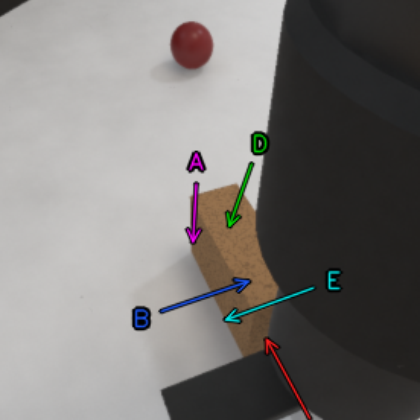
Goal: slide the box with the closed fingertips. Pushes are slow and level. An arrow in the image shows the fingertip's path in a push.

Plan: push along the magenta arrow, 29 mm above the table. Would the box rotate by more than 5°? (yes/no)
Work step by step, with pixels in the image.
The push goes from (196, 183) to (193, 241).
In the image, it goes mostly down.
The center of mass is at (240, 269). Projected to the push's height, it's at (241, 262).
The push's line passes left of the center of mass.
Pushing down, left of the center of mass, turns it counterclockwise.
Answer: yes
